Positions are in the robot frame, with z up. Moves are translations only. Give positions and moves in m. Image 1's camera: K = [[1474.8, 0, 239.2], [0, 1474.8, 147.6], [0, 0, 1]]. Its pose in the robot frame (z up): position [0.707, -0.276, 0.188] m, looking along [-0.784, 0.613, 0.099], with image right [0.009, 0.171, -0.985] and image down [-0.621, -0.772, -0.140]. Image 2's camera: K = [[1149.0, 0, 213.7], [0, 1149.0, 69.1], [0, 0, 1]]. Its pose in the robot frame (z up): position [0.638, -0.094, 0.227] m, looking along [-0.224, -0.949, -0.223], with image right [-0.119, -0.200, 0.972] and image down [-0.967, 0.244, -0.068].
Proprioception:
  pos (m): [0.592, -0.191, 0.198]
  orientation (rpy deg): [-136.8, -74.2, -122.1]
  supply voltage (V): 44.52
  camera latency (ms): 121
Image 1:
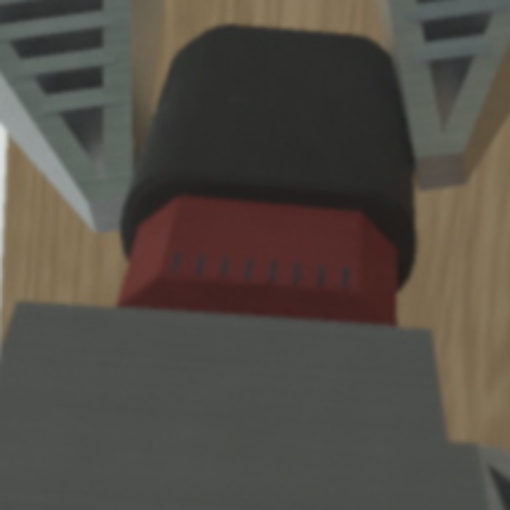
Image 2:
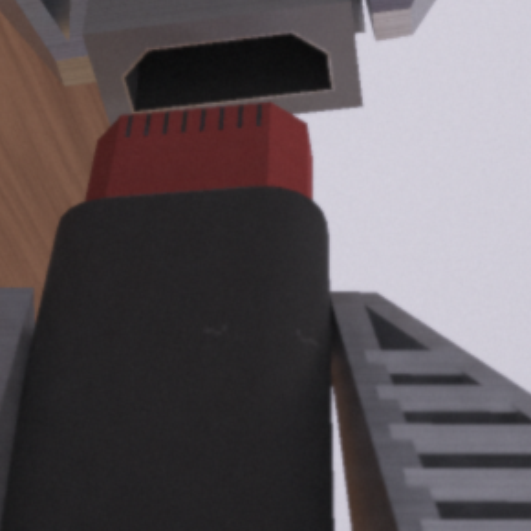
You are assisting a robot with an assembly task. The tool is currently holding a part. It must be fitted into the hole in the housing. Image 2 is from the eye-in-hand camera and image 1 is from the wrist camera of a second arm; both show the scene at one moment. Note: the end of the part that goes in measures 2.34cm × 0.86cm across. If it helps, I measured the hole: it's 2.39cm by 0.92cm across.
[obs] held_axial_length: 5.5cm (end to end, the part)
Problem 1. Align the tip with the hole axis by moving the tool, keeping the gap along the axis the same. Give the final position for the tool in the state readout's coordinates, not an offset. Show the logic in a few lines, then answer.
Now at [0.592, -0.191, 0.198]
Move by [0.000, 0.000, 0.002]
x: 0.592 + 0.000 = 0.592
y: -0.191 + 0.000 = -0.191
z: 0.198 + 0.002 = 0.200
=> [0.592, -0.191, 0.200]
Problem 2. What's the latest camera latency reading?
121 ms
